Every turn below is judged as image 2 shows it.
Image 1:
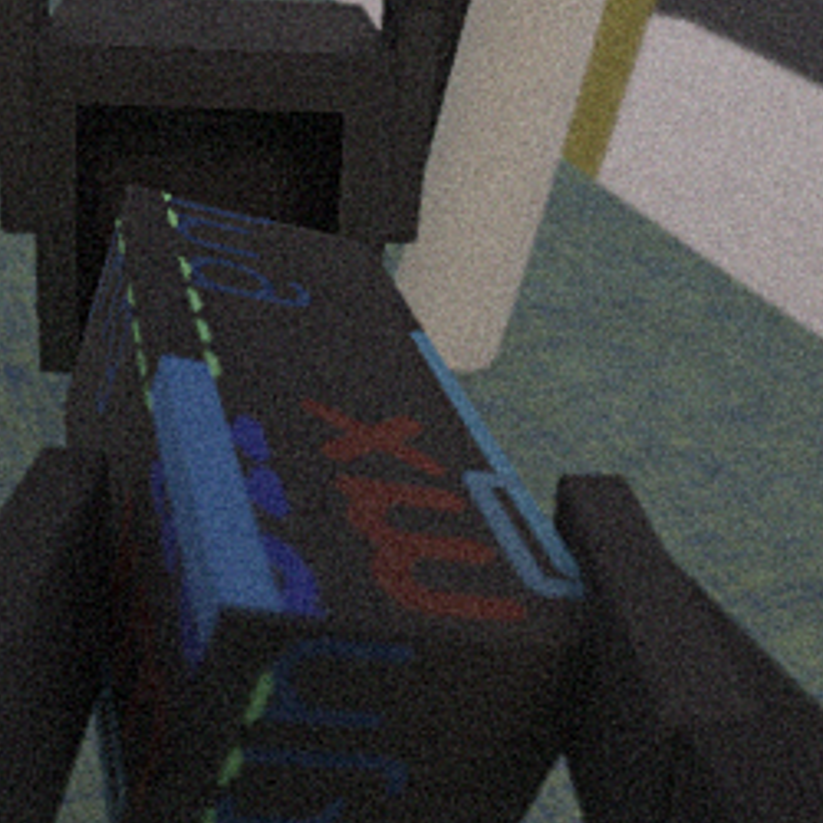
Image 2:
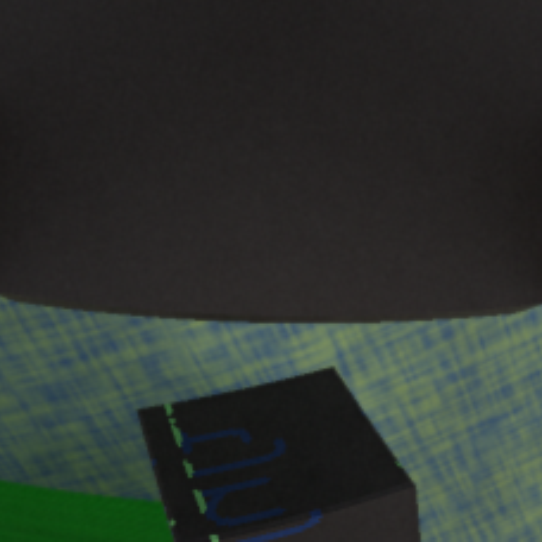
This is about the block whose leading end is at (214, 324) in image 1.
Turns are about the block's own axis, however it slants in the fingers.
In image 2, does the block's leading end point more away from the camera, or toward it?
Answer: Toward
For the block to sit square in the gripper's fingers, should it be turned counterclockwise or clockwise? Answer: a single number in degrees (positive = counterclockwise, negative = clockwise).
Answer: -17
